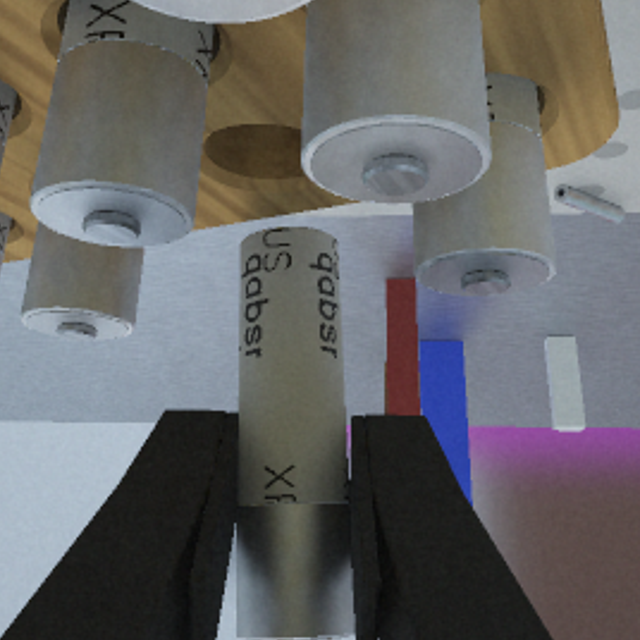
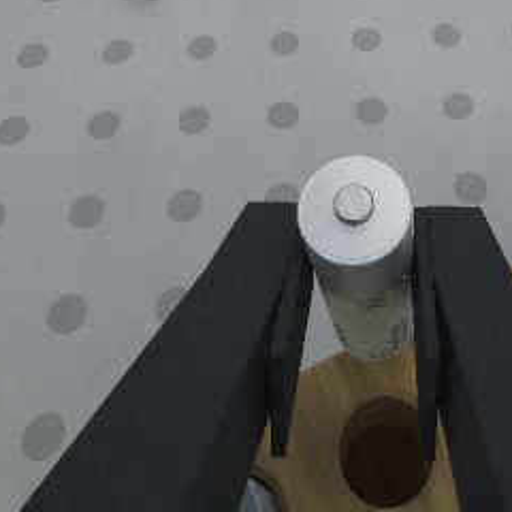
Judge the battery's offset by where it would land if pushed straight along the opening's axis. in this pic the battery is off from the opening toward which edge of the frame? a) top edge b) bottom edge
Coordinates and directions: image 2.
a

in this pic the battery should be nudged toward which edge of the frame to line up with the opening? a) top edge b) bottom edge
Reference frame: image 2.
b

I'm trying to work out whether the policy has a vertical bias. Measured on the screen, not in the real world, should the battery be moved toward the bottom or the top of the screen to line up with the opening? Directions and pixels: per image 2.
Bottom

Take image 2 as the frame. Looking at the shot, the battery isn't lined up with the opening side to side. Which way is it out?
Left

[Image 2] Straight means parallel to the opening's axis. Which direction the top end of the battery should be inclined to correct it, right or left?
It should be inclined to the right.

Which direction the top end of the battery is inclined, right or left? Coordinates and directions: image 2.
It is inclined to the left.

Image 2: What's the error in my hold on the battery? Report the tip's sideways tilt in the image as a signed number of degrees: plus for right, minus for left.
3°
